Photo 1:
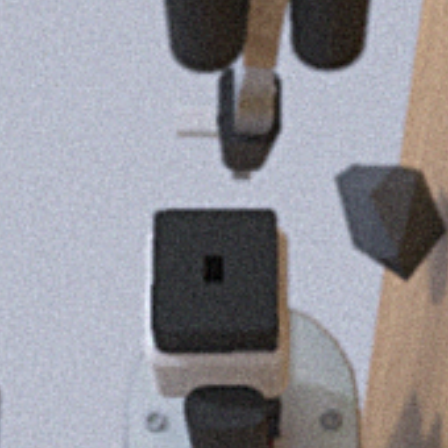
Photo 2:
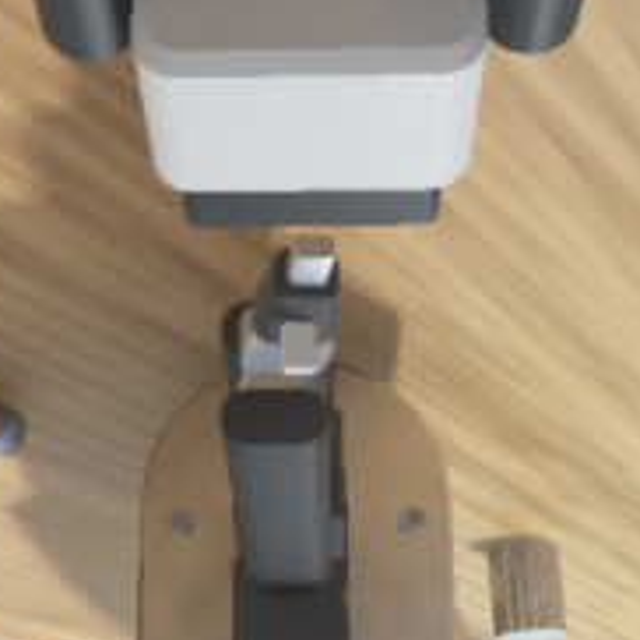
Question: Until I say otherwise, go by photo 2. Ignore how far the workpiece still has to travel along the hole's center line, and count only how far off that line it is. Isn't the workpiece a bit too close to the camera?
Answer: No

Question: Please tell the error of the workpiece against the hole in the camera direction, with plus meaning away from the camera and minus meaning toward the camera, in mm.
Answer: +4.1 mm

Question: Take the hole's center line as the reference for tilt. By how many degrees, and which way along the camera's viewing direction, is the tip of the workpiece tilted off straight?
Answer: 4° toward the camera

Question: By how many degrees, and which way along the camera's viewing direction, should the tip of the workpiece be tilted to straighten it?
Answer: 4° away from the camera

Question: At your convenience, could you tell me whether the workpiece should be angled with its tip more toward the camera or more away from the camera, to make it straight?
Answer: Away

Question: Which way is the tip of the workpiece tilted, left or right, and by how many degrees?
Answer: Right, 7 degrees

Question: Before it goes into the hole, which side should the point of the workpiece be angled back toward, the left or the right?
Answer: It should be angled back toward the left.

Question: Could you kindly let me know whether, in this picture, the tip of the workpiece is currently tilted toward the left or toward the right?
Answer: The tip is tilted toward the right.
